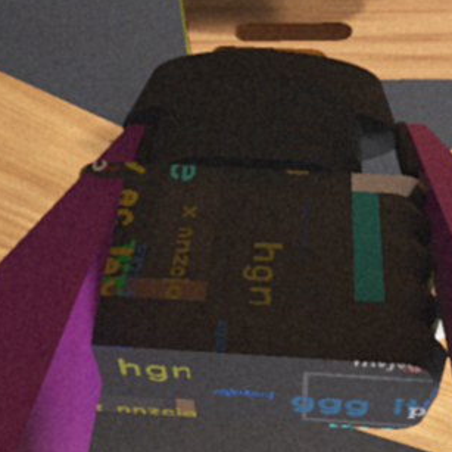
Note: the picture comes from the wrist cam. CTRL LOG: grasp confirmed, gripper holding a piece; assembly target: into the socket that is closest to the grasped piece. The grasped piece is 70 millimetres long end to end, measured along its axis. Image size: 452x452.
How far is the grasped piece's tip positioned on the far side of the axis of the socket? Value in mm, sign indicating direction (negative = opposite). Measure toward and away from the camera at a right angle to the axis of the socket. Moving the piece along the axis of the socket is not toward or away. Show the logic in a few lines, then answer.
Tip at (268, 57), socket at (293, 32)
Gap along the axis ≈ 7.4 mm
Pushed straight in, it lands at (268, 31)
Its miss has a component of 0.8 px nearer to the camera
Scale that way ≈ 3.01 px/mm
Offset = 0.8 / 3.01 = 0.3 mm
Answer: -0.3
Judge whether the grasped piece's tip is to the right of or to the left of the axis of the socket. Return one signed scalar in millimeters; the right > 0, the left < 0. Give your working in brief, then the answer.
Tip at (268, 57), socket at (293, 32)
Gap along the axis ≈ 7.4 mm
Pushed straight in, it lands at (268, 31)
Its miss has a component of 24.7 px to the left
Scale that way ≈ 4.53 px/mm
Offset = 24.7 / 4.53 = 5.5 mm
Answer: -5.5
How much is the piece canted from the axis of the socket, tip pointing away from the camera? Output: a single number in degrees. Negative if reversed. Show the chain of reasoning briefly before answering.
Tip at (268, 57)
50 mm back along its center line: (245, 260)
If it were straight, that would be at (269, 288)
The difference has a component of 22.8 px nearer to the camera
At about 2.57 px/mm, that's 22.8 / 2.57 = 8.9 mm
Its tail end leans asin(8.9 / 50) = 10° that way, so its tip points further from the camera
Answer: 10
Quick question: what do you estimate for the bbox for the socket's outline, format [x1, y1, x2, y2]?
[234, 22, 352, 42]
